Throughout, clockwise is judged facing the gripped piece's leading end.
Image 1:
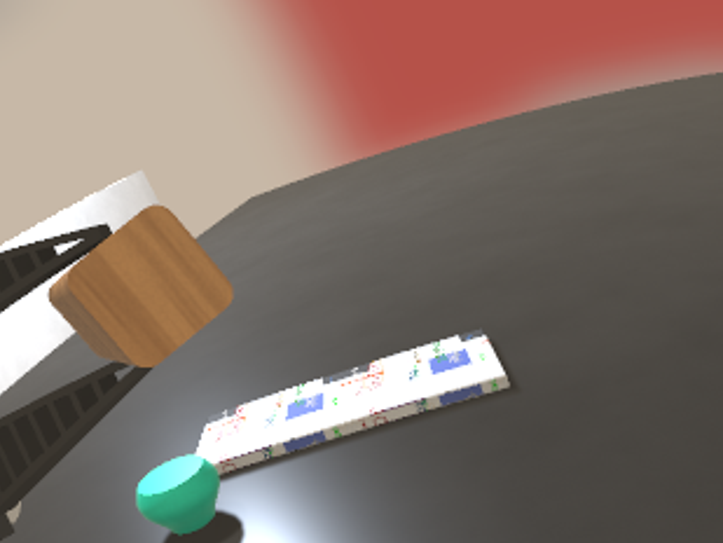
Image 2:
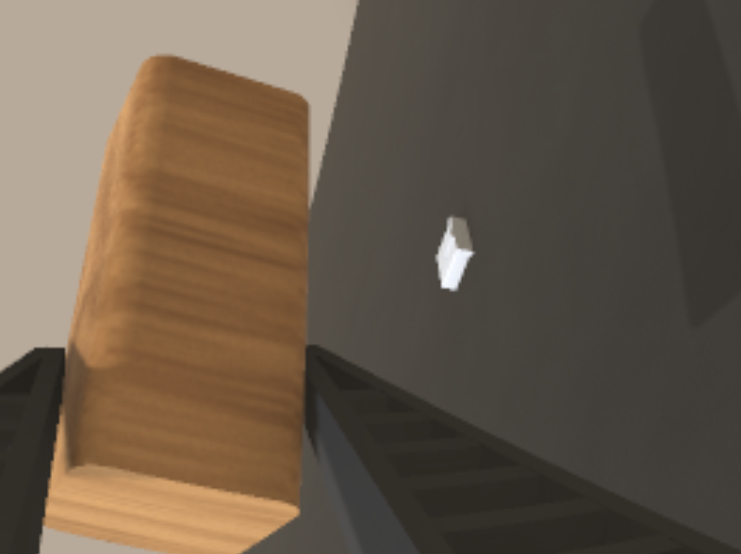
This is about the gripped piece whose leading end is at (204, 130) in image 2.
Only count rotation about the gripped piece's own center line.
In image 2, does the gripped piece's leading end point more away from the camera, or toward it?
Away
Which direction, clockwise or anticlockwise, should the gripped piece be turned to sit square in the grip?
Clockwise
